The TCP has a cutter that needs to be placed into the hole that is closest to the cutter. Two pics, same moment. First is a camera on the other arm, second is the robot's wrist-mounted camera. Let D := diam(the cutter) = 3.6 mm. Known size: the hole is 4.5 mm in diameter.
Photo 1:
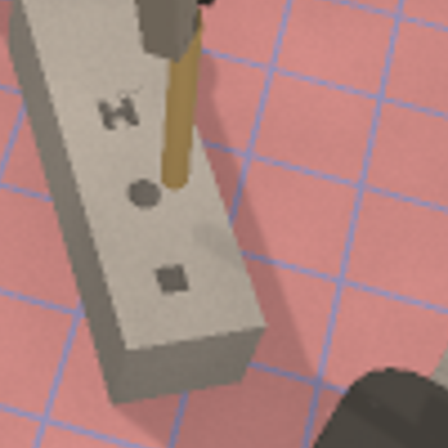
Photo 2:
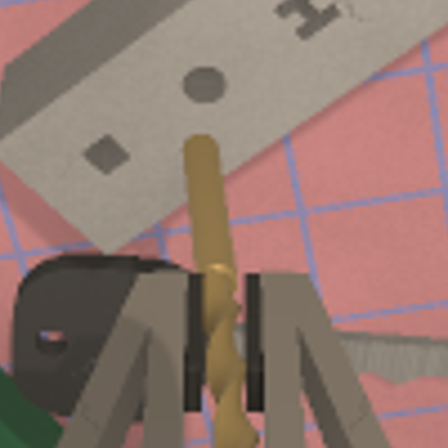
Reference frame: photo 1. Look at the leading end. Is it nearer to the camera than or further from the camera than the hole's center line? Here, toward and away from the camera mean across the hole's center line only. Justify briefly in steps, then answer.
Photo 1: leading end at (174, 181), hole at (144, 193)
Photo 2: leading end at (200, 148), hole at (204, 85)
Let g be the gap along the axis, d the offset away from photo 1's camera, and s the offset to the right in photo 1
s ≈ 3.3 mm
In photo 1 it looks 2.5 mm out along the axis: 0.57 g + 0.82 d - 0.01 s = 2.5
In photo 2 it looks -0.4 mm across the axis (right is positive): 0.98 d + 0.21 s = -0.4
Solving: g = 6.0 mm, d = -1.1 mm
So: nearer
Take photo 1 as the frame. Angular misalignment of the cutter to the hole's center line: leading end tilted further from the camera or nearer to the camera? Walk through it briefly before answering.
If it were straight, the cutter would be seen about 35° from end-on
It's seen about 41° from end-on
Its tail end leans 41 - 35 = 6° further from the camera, so its leading end points nearer to the camera
So: nearer
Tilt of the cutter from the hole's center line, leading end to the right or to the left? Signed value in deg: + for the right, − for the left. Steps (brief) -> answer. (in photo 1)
Leading end at (174, 181)
20 mm back along its center line: (183, 68)
If it were straight, that would be at (201, 84)
The difference has a component of 21.6 px to the left
At about 8.63 px/mm, that's 21.6 / 8.63 = 2.5 mm
Its tail end leans asin(2.5 / 20) = 7° that way, so its leading end points to the right
So: 7
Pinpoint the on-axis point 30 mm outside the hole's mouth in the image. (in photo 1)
(181, 48)
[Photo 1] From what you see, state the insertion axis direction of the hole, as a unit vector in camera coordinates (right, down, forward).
[-0.05, 0.49, 0.87]
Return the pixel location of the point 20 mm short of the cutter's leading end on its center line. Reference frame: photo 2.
(213, 250)
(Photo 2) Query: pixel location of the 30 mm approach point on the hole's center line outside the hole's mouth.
(203, 274)
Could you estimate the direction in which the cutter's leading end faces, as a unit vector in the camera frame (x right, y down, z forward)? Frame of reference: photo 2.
[-0.07, -0.42, 0.90]
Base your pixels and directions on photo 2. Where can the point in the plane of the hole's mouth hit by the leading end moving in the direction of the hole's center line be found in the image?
(200, 113)
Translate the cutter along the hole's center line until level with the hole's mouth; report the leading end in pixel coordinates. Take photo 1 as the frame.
(166, 206)
